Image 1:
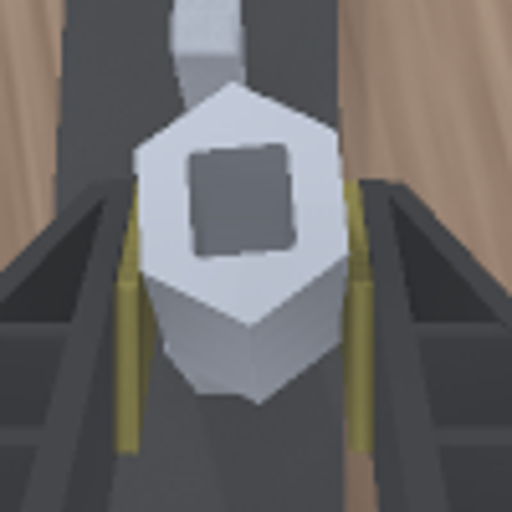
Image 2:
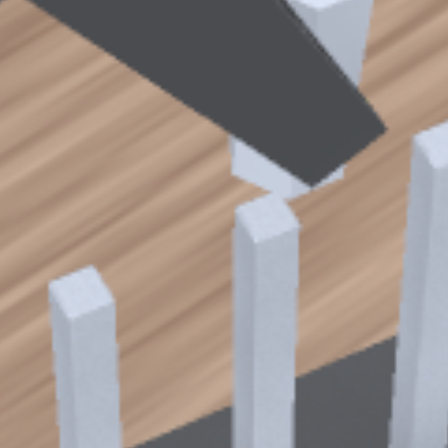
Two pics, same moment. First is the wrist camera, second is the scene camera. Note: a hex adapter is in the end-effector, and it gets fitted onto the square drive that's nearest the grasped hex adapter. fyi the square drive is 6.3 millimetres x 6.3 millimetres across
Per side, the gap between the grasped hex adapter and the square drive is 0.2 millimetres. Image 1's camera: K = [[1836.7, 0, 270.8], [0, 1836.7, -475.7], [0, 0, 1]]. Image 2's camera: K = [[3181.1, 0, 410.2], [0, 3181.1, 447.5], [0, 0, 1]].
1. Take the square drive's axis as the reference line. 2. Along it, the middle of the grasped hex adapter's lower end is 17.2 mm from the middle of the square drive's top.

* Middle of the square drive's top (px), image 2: (267, 214)
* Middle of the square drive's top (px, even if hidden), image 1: (201, 315)
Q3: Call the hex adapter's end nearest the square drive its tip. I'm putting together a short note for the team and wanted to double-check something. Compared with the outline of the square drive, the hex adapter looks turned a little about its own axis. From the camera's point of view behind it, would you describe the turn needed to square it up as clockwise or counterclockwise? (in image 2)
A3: Clockwise
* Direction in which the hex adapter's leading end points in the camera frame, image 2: [-0.13, 0.60, 0.79]
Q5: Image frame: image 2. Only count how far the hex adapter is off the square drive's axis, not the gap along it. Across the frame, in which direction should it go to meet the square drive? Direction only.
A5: left
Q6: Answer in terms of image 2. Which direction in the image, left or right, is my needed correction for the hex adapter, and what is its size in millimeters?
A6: Left, 2.1 mm
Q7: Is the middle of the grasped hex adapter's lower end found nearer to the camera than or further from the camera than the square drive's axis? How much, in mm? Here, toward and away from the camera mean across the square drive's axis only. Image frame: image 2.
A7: Nearer, 4.1 mm
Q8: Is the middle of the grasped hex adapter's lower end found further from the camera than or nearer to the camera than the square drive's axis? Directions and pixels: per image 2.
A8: Nearer
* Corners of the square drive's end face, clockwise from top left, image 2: (238, 206), (276, 191), (296, 221), (258, 237)
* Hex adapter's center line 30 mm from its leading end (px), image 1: (241, 208)
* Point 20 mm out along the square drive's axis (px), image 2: (269, 112)
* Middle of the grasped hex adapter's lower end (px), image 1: (251, 299)
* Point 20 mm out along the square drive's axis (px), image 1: (192, 293)
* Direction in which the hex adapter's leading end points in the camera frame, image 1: [0.01, 0.55, 0.83]
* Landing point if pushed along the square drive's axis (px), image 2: (283, 240)
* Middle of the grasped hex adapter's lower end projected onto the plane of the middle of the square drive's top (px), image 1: (252, 316)
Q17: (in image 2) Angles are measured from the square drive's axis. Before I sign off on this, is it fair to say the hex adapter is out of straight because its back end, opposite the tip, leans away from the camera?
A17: Yes
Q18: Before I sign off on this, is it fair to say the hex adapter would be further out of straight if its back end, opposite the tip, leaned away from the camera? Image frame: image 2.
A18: Yes
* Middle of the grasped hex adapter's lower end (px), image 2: (285, 153)
